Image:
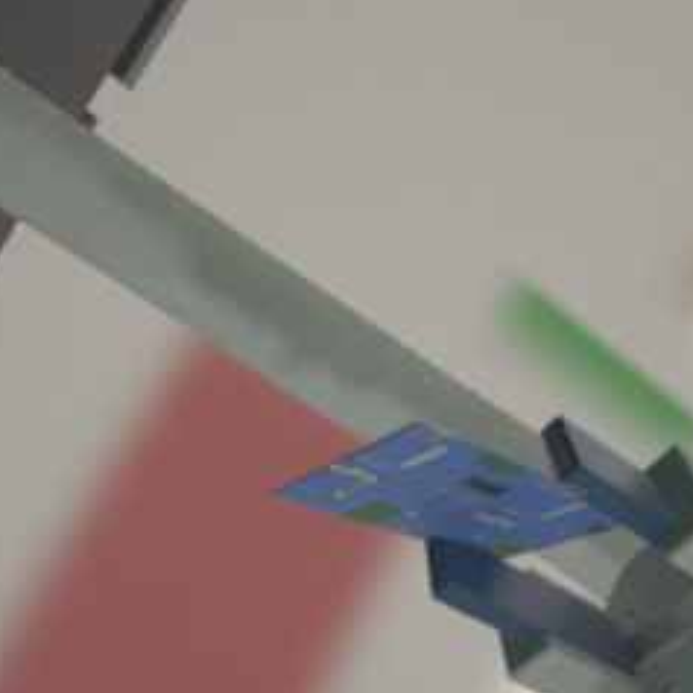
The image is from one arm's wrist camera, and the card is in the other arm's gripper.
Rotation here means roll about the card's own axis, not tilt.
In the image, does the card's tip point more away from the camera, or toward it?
toward
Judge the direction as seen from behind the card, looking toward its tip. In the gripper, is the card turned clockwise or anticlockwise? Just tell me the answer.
anticlockwise
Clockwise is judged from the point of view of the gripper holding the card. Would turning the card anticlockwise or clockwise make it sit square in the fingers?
clockwise
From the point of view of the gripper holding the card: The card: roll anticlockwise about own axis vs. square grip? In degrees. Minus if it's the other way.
24
